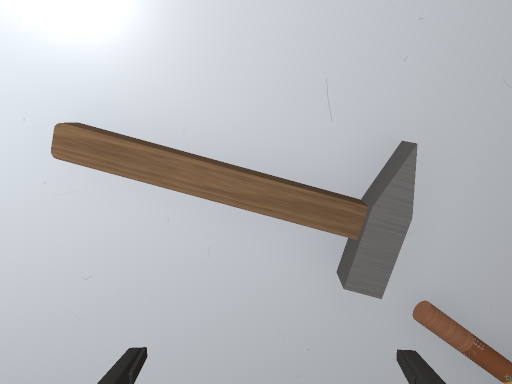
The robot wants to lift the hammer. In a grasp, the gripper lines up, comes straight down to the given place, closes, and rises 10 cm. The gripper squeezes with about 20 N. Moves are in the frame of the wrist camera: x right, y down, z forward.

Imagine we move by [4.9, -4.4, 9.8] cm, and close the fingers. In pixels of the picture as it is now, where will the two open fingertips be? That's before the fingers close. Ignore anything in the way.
[266, 219] and [412, 218]

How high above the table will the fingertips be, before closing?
1.7 cm

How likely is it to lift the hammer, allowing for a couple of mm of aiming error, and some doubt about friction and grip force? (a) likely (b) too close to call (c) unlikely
b
